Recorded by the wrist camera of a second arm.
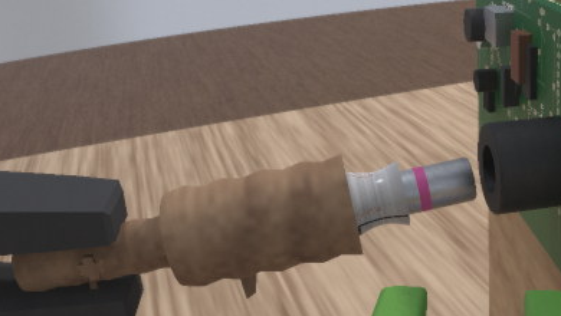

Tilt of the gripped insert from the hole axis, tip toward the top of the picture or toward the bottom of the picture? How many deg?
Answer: 6 degrees up

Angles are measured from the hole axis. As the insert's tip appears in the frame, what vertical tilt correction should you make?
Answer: Tip tilted down

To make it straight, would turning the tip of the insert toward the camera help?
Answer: No

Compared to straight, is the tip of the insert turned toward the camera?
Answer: Yes

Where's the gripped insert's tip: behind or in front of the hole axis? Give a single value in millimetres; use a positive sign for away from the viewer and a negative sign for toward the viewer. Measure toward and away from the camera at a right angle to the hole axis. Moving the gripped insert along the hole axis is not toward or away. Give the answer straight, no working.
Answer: +5.8

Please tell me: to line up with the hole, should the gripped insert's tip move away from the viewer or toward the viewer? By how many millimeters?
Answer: 5.8 mm toward

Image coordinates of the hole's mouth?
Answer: (488, 169)

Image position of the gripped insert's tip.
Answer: (470, 178)

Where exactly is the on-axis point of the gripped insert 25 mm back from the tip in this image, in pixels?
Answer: (341, 206)

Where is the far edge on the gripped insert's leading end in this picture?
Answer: (467, 178)

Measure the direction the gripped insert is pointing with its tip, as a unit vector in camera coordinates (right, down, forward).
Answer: [0.96, -0.20, 0.17]

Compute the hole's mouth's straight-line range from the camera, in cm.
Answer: 12.9 cm

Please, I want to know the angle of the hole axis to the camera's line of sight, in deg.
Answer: 76

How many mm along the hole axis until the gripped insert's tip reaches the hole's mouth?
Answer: 2.3 mm

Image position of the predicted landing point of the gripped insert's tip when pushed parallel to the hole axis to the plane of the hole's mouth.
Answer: (482, 177)
